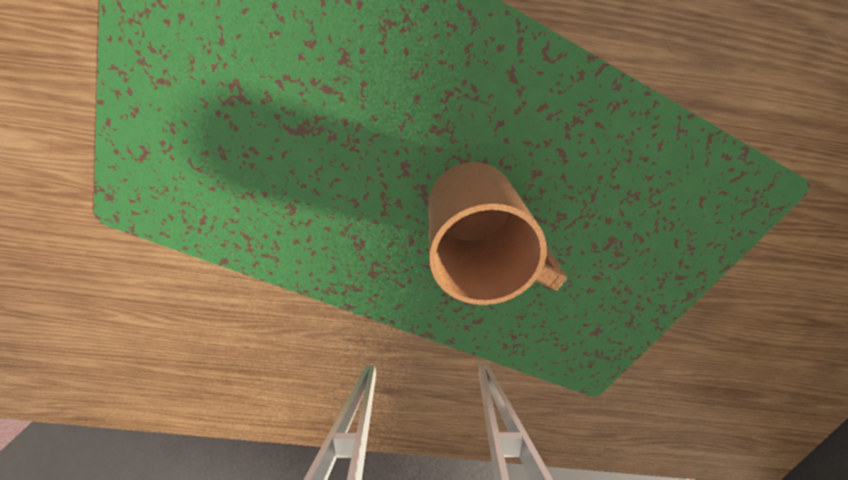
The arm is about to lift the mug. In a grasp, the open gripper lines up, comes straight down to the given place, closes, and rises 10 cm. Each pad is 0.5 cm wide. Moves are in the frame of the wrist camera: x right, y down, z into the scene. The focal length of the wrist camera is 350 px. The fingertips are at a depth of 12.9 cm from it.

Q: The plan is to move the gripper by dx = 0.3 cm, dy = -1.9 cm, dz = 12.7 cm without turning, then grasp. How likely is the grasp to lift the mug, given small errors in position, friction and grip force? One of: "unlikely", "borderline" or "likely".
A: unlikely

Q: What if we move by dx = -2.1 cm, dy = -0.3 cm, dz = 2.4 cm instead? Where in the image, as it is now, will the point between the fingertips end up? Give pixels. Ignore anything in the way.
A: [378, 341]
